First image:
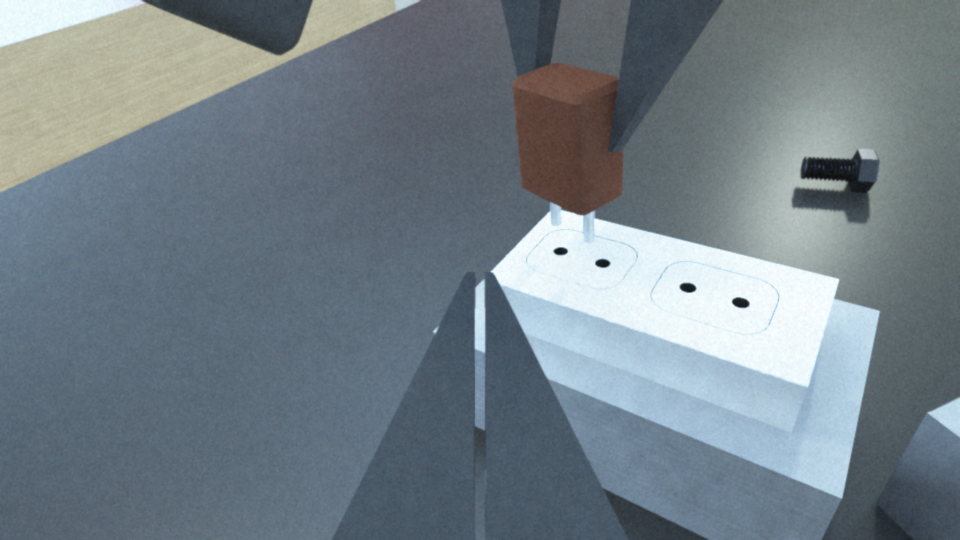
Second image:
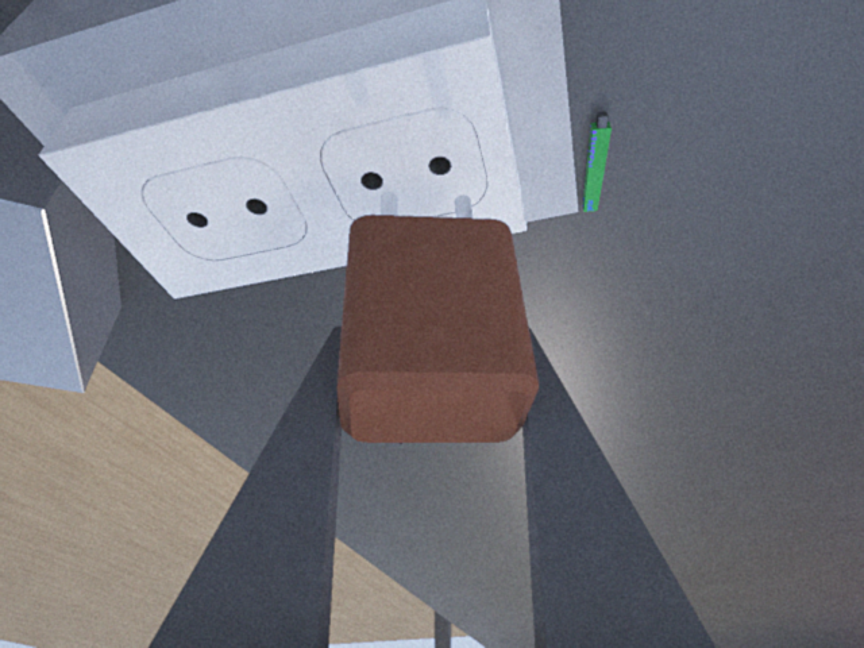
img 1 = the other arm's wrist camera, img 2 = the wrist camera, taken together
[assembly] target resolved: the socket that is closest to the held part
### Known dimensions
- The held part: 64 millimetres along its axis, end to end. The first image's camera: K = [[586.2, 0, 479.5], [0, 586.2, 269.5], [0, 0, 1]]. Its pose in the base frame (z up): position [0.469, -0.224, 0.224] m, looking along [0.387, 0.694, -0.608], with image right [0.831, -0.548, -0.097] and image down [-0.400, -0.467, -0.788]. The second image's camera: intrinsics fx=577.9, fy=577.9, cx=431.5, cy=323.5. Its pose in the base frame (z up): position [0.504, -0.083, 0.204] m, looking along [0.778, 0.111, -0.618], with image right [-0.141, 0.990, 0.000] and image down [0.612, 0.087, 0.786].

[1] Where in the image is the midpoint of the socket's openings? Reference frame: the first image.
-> (581, 257)

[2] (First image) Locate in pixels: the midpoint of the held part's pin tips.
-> (572, 232)

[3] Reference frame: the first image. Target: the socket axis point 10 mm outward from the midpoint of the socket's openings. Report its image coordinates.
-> (581, 237)

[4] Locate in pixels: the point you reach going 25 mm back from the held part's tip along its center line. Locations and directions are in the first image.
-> (570, 178)

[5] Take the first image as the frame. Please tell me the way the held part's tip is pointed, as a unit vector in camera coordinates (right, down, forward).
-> [0.12, 0.80, 0.58]

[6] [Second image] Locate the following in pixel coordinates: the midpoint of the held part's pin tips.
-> (426, 198)

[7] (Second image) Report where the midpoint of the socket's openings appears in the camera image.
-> (405, 173)

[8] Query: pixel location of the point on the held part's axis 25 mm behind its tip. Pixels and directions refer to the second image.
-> (429, 269)

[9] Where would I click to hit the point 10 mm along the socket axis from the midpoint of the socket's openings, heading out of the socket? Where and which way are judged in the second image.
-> (404, 198)

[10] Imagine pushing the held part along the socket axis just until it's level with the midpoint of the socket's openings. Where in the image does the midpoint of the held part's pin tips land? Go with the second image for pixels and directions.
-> (426, 175)

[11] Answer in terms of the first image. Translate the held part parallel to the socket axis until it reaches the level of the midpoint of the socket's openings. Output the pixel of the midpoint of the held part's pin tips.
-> (572, 251)

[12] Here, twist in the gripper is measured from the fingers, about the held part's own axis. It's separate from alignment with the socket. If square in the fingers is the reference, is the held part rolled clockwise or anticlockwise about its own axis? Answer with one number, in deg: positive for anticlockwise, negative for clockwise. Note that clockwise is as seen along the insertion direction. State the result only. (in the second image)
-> -4

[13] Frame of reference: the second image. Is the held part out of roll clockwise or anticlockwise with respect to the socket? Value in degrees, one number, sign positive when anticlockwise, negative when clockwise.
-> -19

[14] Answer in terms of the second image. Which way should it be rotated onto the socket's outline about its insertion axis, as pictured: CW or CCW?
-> CCW

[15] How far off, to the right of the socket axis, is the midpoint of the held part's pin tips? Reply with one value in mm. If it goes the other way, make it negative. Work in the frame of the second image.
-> 6

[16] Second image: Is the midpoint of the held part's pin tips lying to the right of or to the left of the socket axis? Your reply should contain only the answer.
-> right

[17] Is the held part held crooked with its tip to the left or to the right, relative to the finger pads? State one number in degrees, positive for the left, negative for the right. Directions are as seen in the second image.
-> 2

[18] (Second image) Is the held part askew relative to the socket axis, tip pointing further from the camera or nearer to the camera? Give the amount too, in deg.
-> 0 deg
